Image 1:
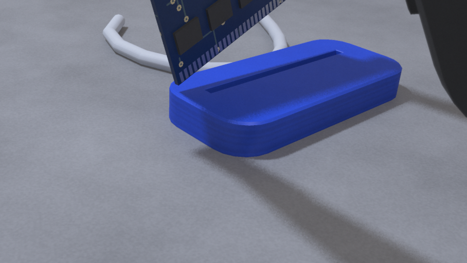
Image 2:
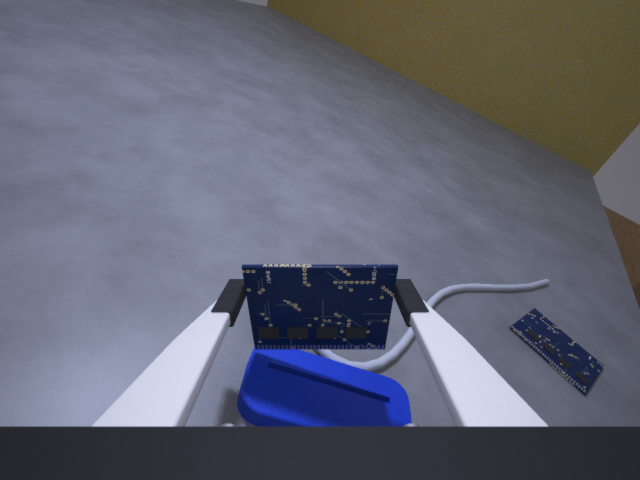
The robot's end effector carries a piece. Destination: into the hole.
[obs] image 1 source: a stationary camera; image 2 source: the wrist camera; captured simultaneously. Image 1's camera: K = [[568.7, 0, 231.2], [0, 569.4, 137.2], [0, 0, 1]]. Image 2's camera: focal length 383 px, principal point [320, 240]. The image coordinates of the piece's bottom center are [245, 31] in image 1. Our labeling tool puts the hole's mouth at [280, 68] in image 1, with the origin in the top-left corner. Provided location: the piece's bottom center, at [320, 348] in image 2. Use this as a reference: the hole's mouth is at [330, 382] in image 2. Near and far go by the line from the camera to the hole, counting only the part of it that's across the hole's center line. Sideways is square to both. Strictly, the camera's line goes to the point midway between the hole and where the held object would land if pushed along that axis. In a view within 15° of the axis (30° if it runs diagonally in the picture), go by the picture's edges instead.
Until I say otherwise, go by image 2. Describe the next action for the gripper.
Swing the piece's upper end 18 degrees right and 10 degrees to the far side, pivoting on its bottom. Twist it 5 degrees clockwise, as seen from its upper end. Move the piece 13.4 mm right and 2.6 mm to the near side. Then slide it straight in.
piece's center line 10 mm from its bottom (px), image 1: [240, 5]
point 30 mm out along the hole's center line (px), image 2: [353, 347]
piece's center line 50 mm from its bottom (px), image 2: [320, 274]
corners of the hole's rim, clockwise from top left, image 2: [269, 361], [390, 397], [390, 403], [267, 366]
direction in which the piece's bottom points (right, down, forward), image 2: [0.00, 0.80, 0.60]
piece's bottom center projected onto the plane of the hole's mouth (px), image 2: [311, 364]
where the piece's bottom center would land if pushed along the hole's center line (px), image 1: [242, 69]
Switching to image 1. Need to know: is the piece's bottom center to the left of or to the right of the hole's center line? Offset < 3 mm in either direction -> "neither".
left
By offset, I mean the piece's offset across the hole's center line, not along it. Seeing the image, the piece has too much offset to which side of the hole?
The left
